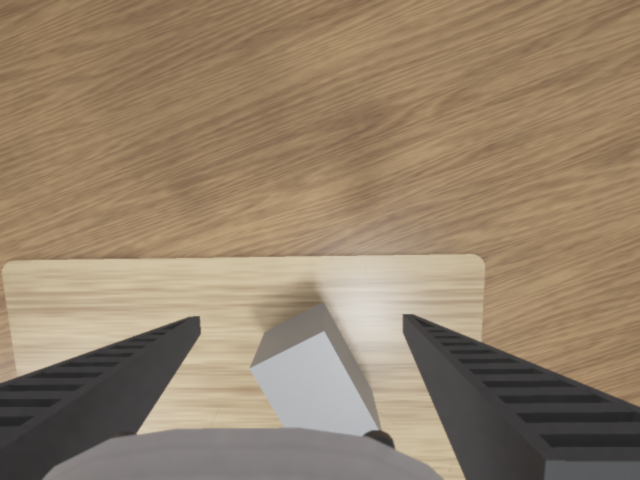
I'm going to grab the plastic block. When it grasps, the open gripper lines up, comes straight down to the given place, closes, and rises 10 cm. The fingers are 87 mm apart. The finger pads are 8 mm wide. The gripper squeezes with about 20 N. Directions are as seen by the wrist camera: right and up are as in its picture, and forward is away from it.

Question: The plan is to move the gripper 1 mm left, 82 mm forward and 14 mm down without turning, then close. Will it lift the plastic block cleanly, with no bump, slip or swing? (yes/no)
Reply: no

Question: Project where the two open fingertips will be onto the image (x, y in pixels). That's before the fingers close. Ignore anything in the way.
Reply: [242, 316] and [372, 314]

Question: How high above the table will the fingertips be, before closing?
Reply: 15 mm
